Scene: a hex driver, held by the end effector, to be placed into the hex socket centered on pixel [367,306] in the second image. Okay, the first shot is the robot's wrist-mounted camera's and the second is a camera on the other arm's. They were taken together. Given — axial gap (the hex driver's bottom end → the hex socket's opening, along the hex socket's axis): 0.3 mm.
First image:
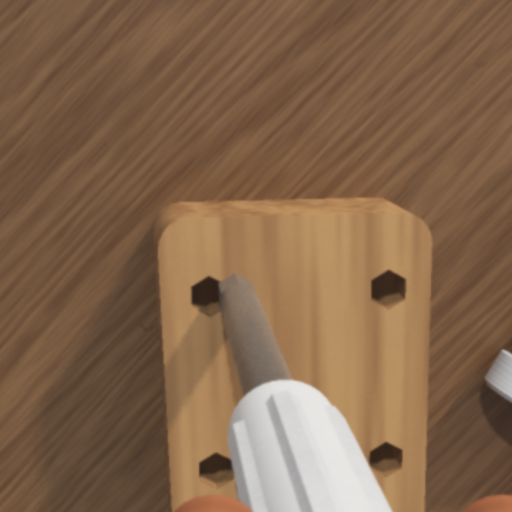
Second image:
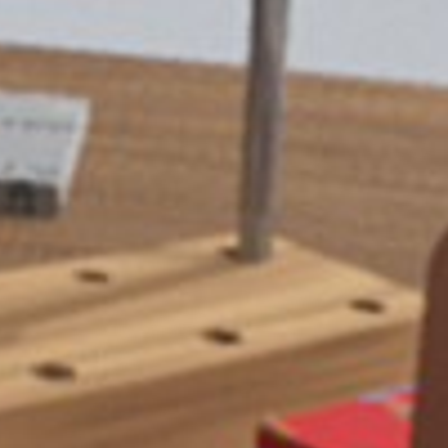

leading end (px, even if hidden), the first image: (235, 291)
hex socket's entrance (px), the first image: (388, 289)
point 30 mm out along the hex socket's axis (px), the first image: (426, 322)
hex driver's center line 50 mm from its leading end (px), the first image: (258, 361)
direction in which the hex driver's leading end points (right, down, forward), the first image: [-0.16, -0.36, 0.92]
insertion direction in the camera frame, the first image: [-0.19, -0.34, 0.92]
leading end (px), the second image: (254, 257)
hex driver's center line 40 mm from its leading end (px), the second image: (266, 63)
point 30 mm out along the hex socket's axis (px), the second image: (386, 152)
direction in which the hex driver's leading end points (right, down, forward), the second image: [-0.03, 0.97, 0.23]
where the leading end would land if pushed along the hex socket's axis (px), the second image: (254, 258)
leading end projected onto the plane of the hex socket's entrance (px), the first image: (234, 291)

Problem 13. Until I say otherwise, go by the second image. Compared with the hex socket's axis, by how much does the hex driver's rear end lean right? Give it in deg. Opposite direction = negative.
-2

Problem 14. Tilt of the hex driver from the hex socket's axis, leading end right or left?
right

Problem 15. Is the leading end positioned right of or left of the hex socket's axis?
left

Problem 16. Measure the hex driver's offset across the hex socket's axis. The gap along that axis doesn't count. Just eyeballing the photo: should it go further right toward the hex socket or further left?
It should go further right.

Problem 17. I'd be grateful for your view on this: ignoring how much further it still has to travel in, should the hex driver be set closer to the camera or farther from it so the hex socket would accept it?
closer

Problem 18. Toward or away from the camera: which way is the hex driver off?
Away from the camera

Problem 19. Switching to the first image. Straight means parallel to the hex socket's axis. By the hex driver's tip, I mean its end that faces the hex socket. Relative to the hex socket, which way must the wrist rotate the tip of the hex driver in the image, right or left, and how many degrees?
Left, 2 degrees

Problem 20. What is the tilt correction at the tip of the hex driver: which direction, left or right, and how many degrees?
Left, 2°
